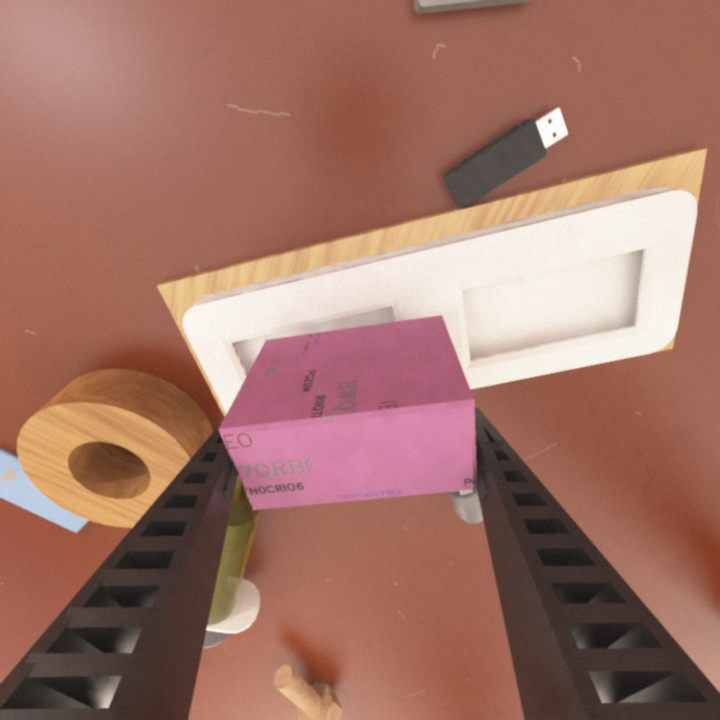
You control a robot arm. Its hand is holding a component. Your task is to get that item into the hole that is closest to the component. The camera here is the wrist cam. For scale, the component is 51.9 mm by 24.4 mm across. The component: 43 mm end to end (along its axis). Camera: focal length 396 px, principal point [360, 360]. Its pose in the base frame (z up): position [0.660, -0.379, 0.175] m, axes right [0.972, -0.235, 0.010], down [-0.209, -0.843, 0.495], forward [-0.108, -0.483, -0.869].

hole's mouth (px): [320, 360]
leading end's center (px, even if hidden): [358, 362]
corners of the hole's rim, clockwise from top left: [229, 344], [392, 307], [407, 376], [258, 407]
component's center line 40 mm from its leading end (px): [352, 452]
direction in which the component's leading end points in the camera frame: [0.03, -0.49, 0.87]
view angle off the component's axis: 30°
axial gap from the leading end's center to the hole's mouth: 8 mm
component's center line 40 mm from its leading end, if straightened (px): [360, 453]
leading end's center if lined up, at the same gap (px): [319, 372]
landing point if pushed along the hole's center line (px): [358, 350]

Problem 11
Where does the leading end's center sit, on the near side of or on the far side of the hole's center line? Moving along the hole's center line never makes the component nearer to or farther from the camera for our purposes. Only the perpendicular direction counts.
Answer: near side

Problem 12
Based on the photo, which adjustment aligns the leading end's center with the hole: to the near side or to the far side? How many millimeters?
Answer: far side, 5 mm

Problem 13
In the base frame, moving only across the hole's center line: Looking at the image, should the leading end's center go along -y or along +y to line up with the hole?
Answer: -y

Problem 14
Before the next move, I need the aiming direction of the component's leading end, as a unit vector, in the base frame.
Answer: [0.04, -0.02, -1.00]

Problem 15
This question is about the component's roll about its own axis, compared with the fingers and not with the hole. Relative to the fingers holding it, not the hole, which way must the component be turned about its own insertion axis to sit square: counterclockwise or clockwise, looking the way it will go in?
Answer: Clockwise

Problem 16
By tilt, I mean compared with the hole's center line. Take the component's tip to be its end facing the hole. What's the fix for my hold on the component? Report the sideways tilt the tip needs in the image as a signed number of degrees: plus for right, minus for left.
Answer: -2°

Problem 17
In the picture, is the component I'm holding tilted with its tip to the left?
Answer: No

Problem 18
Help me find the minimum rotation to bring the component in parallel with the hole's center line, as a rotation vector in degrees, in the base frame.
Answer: [1, 2, 0]

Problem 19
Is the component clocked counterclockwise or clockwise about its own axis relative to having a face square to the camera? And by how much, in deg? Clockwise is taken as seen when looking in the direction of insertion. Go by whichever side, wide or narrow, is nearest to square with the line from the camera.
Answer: counterclockwise, 13°

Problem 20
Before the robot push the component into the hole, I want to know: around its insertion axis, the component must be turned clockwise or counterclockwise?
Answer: Counterclockwise

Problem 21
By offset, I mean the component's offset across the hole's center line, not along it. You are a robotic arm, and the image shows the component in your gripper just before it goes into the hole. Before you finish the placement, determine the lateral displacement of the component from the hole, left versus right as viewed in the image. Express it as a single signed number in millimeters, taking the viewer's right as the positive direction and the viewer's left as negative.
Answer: +12 mm

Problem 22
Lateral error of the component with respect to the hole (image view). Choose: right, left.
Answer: Right
